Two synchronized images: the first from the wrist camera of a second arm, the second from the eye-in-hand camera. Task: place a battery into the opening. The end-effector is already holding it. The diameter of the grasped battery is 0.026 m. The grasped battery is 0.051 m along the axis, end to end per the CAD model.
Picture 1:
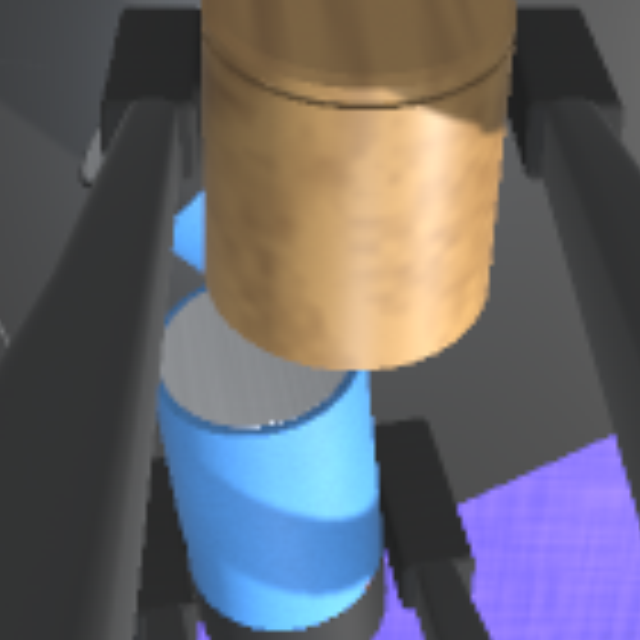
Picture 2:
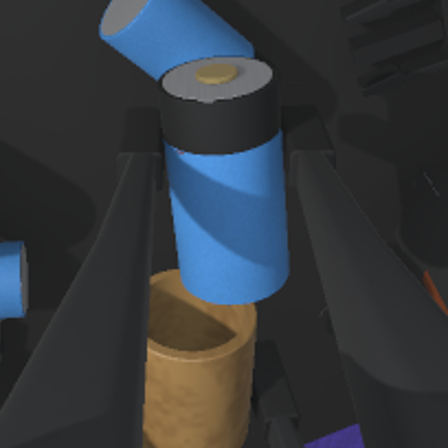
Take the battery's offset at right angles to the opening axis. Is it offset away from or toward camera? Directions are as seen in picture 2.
Away

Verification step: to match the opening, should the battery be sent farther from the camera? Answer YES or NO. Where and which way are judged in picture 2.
NO

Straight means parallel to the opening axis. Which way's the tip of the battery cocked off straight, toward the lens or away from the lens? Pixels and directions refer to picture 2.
Toward

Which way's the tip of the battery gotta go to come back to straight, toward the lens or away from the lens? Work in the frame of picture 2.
Away

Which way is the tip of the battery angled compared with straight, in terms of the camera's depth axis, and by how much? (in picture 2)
Toward the camera, 2°

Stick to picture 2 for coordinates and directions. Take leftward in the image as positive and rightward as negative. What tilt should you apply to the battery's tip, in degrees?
7°

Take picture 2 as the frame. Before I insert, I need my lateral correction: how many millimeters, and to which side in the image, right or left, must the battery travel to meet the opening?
10.3 mm, left

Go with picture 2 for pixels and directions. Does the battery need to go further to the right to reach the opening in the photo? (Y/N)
N
